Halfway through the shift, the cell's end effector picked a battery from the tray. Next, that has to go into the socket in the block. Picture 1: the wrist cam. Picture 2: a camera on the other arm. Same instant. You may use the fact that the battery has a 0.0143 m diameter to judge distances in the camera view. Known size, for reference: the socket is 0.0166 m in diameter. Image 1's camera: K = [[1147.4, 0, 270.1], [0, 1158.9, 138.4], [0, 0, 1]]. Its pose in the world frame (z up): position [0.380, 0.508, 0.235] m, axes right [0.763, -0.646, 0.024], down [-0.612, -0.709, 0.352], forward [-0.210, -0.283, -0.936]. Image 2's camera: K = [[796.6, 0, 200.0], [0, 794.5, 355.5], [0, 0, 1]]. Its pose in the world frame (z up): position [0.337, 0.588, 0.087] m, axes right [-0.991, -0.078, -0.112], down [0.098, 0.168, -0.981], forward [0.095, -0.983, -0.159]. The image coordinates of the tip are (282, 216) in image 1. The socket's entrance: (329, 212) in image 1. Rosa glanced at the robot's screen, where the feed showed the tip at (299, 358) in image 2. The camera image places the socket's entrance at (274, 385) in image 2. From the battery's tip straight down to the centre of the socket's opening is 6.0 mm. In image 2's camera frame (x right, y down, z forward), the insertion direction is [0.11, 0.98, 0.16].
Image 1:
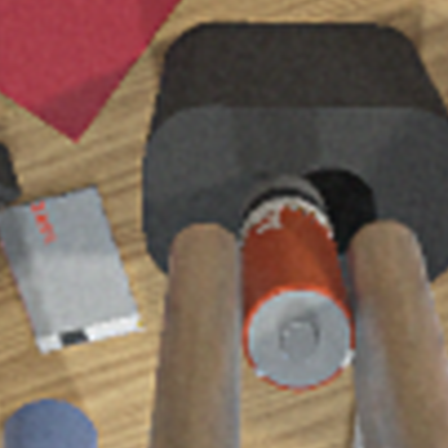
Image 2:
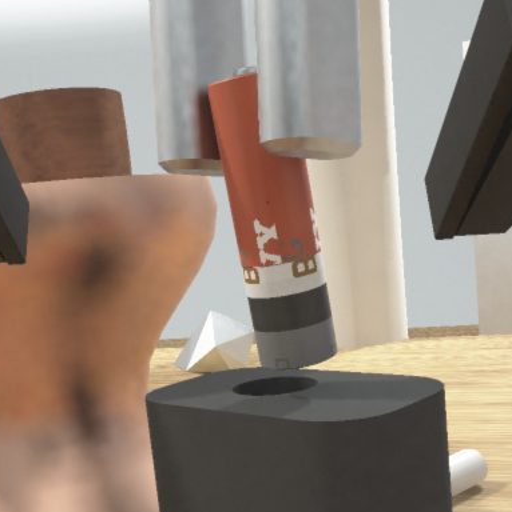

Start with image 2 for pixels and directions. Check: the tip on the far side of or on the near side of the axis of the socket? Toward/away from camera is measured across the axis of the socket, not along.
near side

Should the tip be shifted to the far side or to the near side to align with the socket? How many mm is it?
far side, 7.0 mm

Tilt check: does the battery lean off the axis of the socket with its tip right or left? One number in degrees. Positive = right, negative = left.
+5

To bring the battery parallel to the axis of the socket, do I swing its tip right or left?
left

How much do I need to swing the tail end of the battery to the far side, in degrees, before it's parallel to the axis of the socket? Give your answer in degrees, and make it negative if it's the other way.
+5

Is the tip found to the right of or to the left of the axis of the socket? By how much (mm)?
right, 5.0 mm

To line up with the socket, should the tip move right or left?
left
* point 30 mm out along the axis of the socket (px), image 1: (344, 296)
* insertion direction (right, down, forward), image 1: [-0.02, -0.35, 0.94]
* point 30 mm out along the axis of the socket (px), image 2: (259, 229)
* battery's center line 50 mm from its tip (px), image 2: (248, 76)
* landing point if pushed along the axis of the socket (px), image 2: (302, 390)
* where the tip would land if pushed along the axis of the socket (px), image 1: (281, 201)

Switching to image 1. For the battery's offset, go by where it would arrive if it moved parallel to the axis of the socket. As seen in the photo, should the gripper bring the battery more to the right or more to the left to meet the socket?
It should bring it more to the right.
